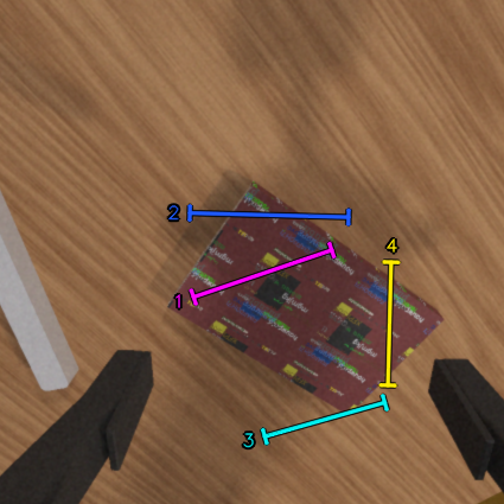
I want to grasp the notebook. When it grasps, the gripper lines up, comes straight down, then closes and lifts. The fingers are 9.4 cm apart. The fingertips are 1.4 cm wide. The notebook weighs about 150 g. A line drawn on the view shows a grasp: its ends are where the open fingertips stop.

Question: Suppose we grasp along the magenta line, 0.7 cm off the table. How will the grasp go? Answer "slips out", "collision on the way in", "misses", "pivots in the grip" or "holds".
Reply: collision on the way in
